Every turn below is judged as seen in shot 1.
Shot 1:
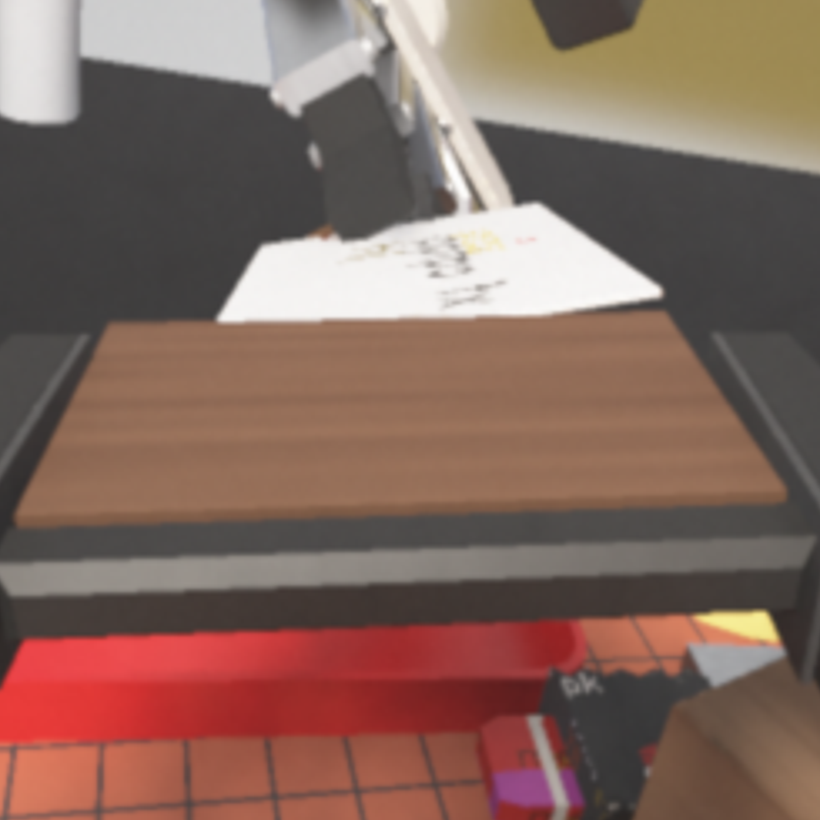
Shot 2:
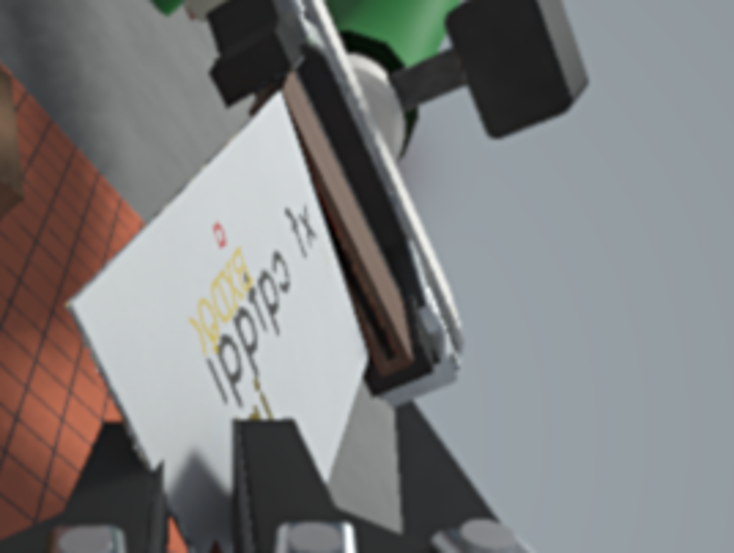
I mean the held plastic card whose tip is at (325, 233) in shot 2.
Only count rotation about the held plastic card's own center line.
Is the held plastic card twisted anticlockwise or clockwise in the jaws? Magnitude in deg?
22° clockwise
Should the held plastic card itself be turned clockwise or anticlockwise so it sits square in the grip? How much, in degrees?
22° anticlockwise
